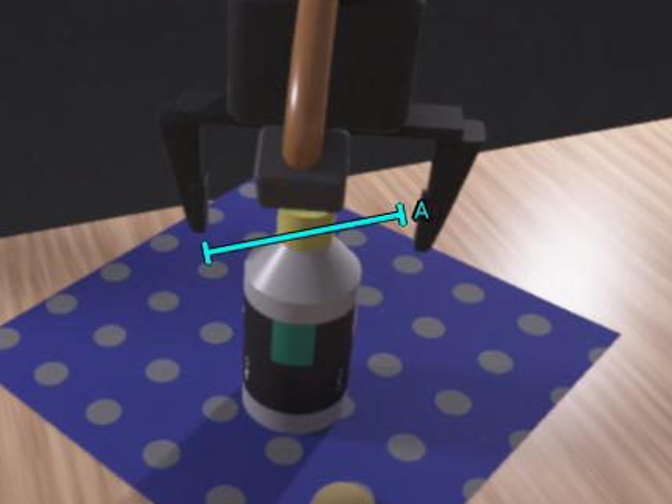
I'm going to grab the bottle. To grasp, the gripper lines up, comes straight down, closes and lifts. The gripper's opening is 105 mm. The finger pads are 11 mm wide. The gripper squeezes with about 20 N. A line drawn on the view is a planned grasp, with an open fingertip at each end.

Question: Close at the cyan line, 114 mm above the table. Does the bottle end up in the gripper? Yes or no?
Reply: Yes
